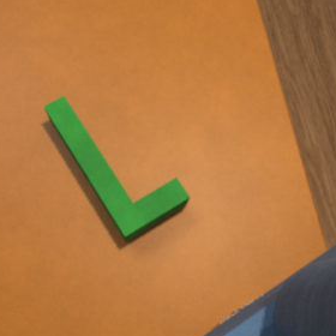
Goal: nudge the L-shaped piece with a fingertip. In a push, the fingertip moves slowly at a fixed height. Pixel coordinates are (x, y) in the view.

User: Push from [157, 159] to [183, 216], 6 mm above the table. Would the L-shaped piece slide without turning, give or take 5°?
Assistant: No
